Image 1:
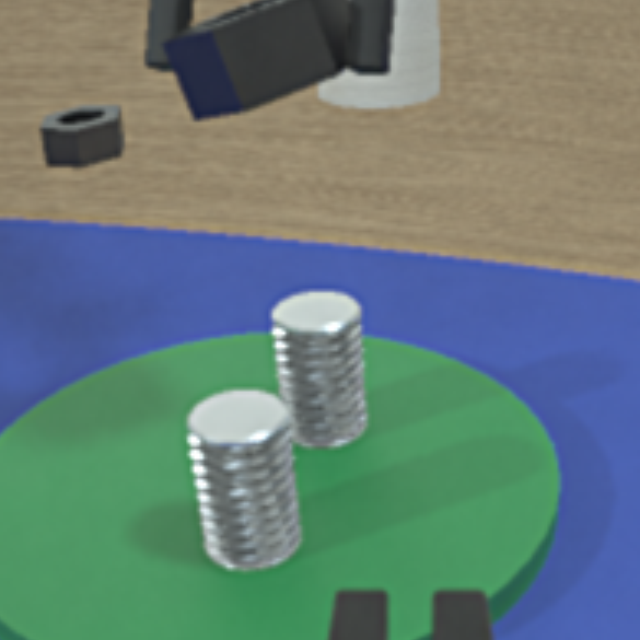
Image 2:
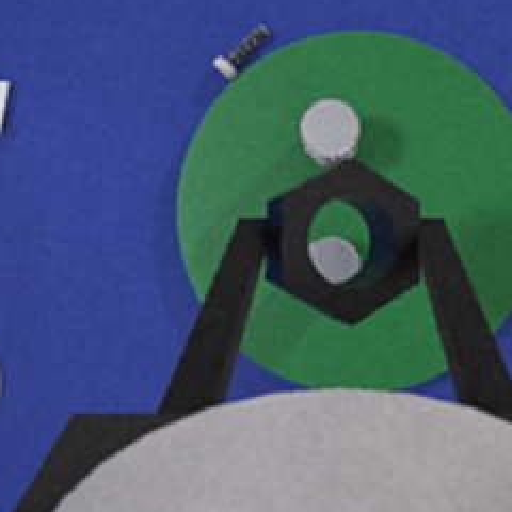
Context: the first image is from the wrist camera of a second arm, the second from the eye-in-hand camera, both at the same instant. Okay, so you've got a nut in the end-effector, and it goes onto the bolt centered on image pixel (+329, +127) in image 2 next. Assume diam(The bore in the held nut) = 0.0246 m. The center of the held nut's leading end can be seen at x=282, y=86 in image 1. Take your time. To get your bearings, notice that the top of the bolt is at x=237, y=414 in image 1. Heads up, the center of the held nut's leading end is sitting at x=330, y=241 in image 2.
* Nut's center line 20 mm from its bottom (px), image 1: x=251, y=8
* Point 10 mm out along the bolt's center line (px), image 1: x=233, y=375
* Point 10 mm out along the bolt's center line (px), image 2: x=329, y=122
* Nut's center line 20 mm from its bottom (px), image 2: x=352, y=241
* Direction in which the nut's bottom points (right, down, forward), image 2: [-0.32, 0.07, 0.95]
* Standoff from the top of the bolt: 63.7 mm
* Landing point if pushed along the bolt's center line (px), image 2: x=333, y=241
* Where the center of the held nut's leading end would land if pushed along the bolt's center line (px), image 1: x=299, y=325

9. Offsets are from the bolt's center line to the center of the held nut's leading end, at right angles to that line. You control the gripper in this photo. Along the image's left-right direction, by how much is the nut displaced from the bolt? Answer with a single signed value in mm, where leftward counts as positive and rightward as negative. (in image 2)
-1.3 mm

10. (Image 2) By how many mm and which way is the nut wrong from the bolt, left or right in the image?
1.3 mm right

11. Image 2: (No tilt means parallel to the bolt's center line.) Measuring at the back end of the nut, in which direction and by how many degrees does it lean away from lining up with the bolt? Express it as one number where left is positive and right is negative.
-18°

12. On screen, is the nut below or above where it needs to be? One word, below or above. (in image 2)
below

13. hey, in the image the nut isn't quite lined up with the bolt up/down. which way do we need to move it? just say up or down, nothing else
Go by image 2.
up

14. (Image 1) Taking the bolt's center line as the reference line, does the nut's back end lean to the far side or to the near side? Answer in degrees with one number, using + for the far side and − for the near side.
8

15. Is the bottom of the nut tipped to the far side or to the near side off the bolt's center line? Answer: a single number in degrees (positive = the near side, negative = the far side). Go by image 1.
8
